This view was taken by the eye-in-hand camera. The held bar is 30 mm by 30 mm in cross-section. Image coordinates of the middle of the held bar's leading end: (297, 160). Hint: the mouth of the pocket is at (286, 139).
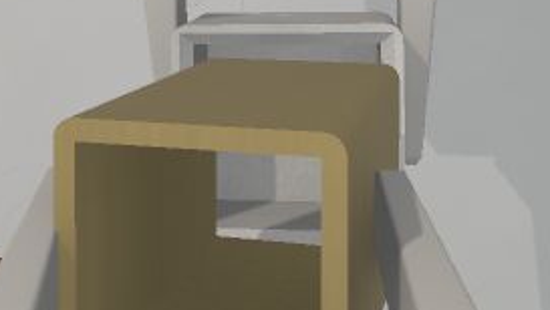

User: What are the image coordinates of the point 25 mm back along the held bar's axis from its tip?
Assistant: (259, 202)

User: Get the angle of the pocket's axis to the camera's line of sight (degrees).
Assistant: 12°

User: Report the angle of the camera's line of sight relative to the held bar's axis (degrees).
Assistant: 17°

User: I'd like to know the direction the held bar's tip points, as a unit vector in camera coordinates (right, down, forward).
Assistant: [0.31, -0.02, 0.95]

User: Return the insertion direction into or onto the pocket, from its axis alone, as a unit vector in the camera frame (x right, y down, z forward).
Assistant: [0.16, -0.02, 0.99]

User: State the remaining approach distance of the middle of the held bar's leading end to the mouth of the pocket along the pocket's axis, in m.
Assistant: Can't tell exactly from nearly end-on: probably 0.000 to 0.014 m. A side view would help.

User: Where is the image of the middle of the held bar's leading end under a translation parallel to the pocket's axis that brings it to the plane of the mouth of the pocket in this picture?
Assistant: (300, 143)

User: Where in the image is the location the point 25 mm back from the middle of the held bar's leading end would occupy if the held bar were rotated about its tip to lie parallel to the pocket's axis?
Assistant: (288, 204)

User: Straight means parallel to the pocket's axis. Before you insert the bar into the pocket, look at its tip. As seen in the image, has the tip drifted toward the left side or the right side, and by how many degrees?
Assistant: The right side, 8 degrees

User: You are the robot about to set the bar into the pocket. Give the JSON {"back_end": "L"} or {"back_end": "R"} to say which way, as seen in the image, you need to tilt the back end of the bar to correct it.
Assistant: {"back_end": "R"}

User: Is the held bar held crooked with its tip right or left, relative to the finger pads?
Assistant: Right

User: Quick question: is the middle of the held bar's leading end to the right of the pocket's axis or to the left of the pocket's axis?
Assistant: Right

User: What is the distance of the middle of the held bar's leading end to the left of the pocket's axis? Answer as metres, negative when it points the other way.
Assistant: -0.002

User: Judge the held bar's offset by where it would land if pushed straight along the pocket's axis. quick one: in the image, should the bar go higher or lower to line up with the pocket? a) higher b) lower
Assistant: a

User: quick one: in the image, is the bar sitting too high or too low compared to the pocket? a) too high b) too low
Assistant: b

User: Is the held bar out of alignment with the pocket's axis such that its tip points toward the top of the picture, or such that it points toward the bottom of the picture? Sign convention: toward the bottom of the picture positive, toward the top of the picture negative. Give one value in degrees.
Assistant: 0
